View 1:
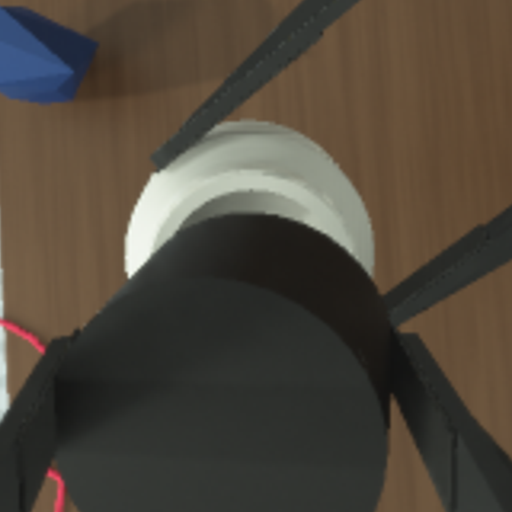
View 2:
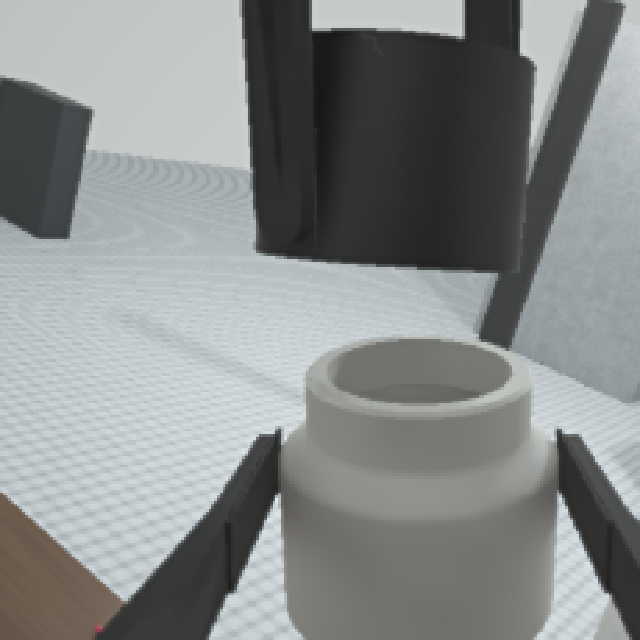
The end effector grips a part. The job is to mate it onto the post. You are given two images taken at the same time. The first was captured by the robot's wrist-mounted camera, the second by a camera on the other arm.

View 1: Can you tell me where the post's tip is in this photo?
(251, 276)
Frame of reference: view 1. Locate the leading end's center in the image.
(254, 344)
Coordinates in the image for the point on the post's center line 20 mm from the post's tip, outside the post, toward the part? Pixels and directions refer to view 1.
(254, 310)
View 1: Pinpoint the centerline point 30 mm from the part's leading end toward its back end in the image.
(215, 436)
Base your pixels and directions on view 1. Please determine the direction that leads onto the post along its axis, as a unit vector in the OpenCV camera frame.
[0.01, -0.16, 0.99]
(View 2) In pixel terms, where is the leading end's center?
(388, 261)
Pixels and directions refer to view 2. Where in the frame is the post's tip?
(419, 368)
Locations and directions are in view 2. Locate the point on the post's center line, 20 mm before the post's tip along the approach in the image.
(419, 247)
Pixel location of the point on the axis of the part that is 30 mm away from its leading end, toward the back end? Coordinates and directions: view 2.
(401, 71)
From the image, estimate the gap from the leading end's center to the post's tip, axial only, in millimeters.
17.0 mm
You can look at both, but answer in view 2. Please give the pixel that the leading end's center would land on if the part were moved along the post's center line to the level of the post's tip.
(389, 360)
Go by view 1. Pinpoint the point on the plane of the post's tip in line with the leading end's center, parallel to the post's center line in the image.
(252, 312)
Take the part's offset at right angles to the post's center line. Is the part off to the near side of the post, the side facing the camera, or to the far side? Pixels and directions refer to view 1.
far
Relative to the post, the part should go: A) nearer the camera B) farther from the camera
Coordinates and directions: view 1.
A
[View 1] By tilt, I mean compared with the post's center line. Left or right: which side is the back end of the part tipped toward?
Left
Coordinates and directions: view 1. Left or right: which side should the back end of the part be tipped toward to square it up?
Right
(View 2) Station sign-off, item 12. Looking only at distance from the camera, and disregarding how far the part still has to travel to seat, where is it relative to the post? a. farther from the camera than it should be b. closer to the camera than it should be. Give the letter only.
a
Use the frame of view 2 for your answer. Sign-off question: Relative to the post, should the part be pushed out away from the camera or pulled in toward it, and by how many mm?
In toward the camera, 4.1 mm
